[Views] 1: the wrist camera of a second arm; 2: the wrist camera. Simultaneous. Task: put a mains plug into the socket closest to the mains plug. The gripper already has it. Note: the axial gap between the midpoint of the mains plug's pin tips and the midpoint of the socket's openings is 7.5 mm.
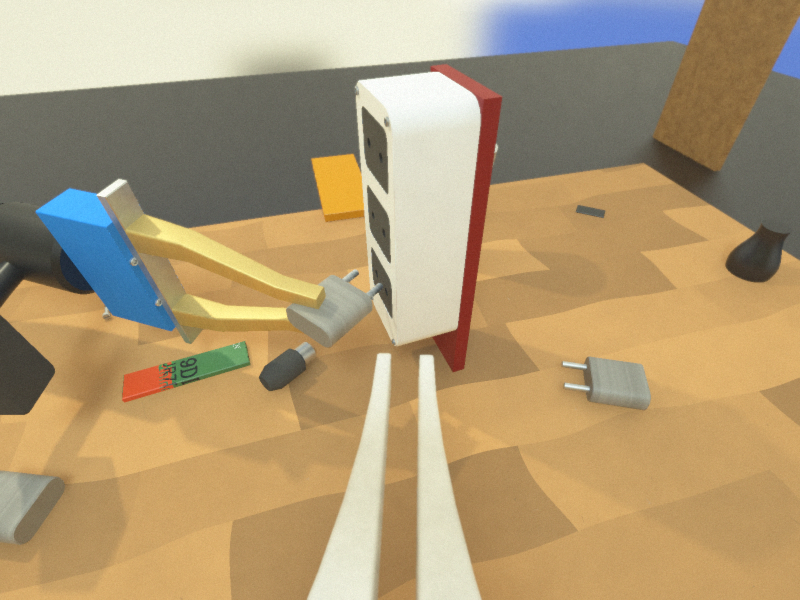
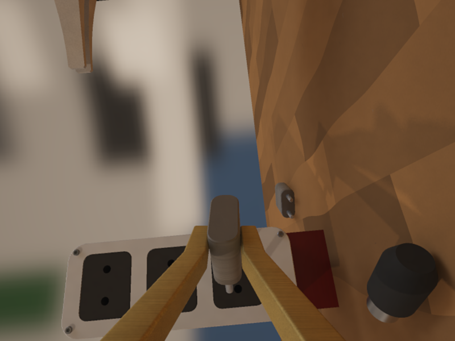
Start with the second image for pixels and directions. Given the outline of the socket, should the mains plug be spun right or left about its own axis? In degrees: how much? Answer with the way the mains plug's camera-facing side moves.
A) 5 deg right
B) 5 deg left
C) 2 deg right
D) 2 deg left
A
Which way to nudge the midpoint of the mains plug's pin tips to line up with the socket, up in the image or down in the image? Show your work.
Leading end at (230, 276), socket at (236, 273)
Gap along the axis ≈ 7.5 mm
Pushed straight in, it lands at (230, 276)
Its miss has a component of 3.1 px down in the image
Scale that way ≈ 1.66 px/mm
Offset = 3.1 / 1.66 = 1.9 mm
Final answer: up
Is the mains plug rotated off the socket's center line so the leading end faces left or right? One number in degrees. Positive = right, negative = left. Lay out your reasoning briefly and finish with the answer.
Leading end at (230, 276)
50 mm back along its center line: (224, 218)
If it were straight, that would be at (228, 275)
The difference has a component of 5.0 px left
At about 2.07 px/mm, that's 5.0 / 2.07 = 2.4 mm
Its back end leans asin(2.4 / 50) = 3° that way, so its leading end points right
Final answer: 3
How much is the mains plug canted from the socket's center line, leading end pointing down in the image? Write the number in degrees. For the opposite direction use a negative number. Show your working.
Leading end at (230, 276)
50 mm back along its center line: (224, 218)
If it were straight, that would be at (228, 275)
The difference has a component of 58.6 px up in the image
At about 2.13 px/mm, that's 58.6 / 2.13 = 27.5 mm
Its back end leans asin(27.5 / 50) = 33° that way, so its leading end points down in the image
Final answer: 33
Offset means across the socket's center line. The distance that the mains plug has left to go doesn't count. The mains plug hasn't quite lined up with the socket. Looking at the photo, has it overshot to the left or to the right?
It has overshot to the left.
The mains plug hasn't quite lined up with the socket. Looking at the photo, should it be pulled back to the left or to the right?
It should be pulled back to the right.
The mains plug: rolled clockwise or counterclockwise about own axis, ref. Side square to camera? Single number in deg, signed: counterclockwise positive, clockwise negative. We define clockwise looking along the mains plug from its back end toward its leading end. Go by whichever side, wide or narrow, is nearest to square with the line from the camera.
-7
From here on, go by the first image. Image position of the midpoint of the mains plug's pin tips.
(368, 278)
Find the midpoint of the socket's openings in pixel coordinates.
(381, 282)
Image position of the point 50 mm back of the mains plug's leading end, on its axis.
(310, 325)
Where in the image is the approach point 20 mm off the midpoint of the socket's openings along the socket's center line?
(350, 290)
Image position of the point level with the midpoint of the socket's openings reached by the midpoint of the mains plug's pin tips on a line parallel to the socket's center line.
(380, 275)
